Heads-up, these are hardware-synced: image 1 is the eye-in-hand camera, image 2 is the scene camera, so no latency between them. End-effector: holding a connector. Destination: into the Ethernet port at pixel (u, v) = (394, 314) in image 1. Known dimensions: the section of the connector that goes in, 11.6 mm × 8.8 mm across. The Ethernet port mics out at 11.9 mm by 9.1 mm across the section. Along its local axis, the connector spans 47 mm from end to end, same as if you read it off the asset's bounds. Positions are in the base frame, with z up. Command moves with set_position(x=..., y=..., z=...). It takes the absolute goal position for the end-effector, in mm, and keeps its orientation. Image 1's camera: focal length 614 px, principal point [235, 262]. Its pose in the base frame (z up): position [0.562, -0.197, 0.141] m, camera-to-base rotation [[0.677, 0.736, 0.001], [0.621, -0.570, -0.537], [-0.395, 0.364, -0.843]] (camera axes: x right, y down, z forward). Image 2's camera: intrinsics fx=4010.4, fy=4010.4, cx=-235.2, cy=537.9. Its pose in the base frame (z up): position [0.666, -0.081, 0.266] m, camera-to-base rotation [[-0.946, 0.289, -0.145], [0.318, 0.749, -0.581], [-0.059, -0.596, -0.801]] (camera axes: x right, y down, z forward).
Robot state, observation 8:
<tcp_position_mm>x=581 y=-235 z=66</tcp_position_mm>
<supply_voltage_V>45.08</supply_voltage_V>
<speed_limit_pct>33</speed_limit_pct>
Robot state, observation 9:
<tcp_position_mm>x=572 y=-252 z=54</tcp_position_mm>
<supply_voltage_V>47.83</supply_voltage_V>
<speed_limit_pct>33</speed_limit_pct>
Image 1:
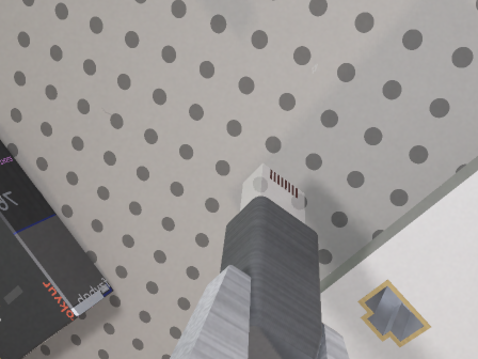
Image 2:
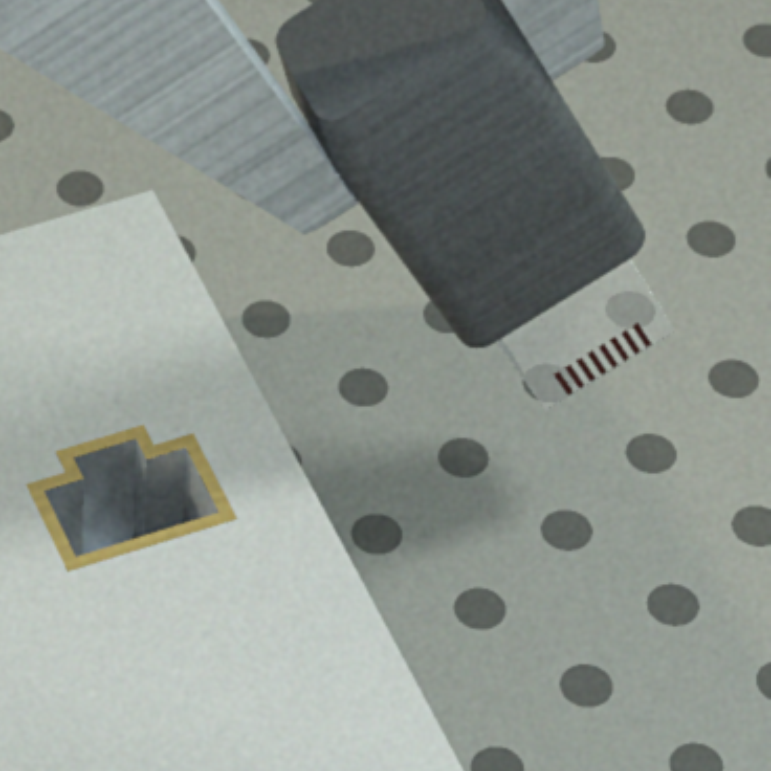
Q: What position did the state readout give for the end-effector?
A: x=572 y=-252 z=54
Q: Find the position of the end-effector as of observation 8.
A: x=581 y=-235 z=66
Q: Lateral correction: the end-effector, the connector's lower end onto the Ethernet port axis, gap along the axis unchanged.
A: set_position(x=610, y=-253, z=54)
